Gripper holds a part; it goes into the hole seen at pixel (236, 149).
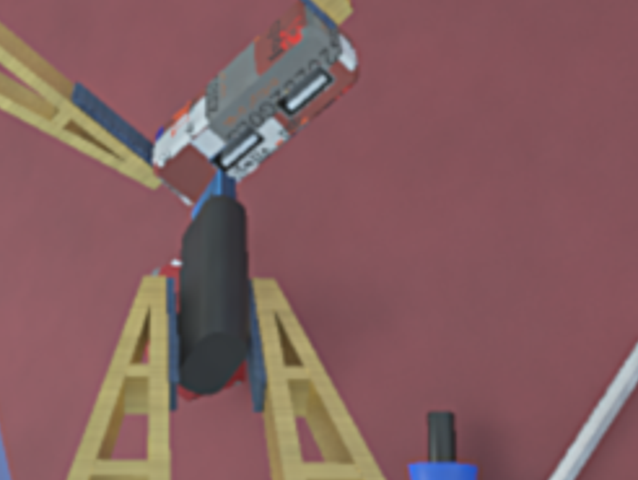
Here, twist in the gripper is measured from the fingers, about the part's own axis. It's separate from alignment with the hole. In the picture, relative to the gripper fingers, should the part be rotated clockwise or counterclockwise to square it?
It should be rotated counterclockwise.
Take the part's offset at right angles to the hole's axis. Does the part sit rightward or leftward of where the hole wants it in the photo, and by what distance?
Leftward, 4.9 mm
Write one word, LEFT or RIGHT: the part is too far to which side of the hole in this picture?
LEFT
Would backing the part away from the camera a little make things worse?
Yes
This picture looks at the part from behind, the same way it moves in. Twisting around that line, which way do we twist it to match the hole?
Clockwise.
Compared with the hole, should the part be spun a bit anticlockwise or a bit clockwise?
clockwise
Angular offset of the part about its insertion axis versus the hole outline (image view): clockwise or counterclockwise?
counterclockwise
